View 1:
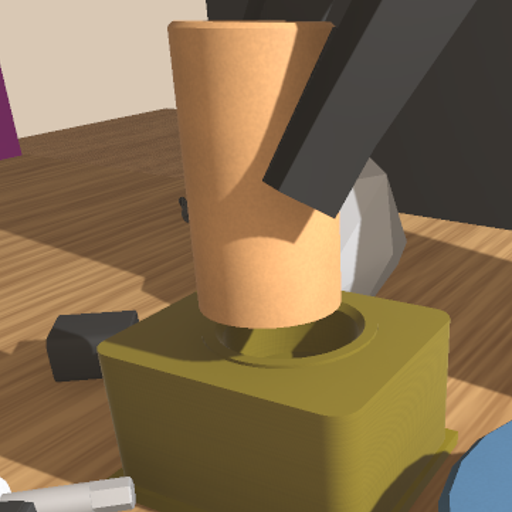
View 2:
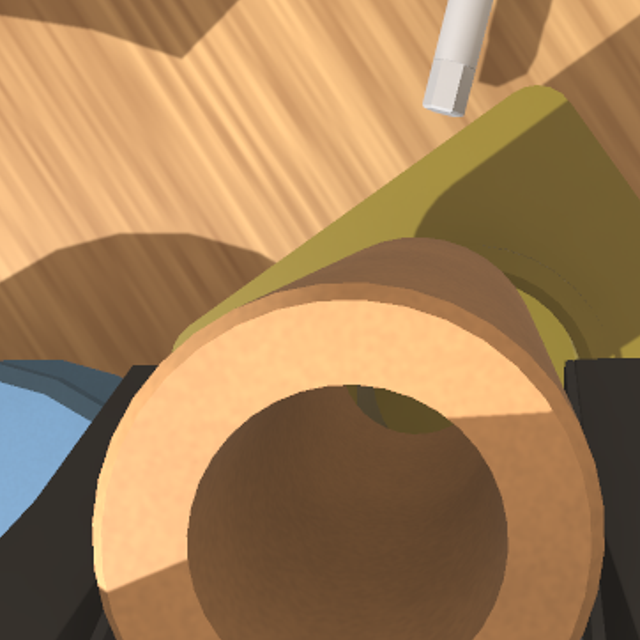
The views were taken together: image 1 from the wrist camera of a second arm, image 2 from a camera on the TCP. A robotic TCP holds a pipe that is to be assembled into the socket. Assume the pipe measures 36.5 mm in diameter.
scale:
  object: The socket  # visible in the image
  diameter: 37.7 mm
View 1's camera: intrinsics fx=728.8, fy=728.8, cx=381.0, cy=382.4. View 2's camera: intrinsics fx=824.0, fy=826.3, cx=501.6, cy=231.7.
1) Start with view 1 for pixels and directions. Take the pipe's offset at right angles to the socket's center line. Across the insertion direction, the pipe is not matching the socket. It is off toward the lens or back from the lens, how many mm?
Toward the lens, 9.5 mm.
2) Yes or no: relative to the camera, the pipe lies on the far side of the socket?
No
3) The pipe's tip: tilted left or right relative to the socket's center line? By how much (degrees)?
left, 0.9 degrees
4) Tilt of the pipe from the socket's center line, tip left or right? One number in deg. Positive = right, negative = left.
-0.9
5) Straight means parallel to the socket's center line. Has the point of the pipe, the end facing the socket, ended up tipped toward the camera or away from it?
Toward the camera
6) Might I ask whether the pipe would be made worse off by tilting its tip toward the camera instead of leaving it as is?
Yes
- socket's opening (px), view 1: (290, 324)
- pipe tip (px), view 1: (270, 301)
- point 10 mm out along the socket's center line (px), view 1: (288, 291)
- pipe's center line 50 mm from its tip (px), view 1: (257, 95)
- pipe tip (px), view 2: (416, 359)
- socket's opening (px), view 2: (469, 395)
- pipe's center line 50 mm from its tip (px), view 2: (375, 471)
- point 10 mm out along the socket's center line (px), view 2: (466, 409)
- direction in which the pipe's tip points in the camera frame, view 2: [-0.03, -0.04, 1.00]
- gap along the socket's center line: 11.3 mm
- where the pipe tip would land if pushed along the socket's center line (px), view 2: (424, 347)
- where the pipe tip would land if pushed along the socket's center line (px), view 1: (274, 340)
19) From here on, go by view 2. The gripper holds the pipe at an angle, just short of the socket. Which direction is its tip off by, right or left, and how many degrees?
Left, 2.1 degrees
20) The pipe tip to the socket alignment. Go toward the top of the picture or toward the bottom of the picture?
down
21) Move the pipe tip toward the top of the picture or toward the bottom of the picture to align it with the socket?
down
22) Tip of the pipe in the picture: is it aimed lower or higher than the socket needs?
higher
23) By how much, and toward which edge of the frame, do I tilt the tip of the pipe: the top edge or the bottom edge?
1.7° toward the bottom edge
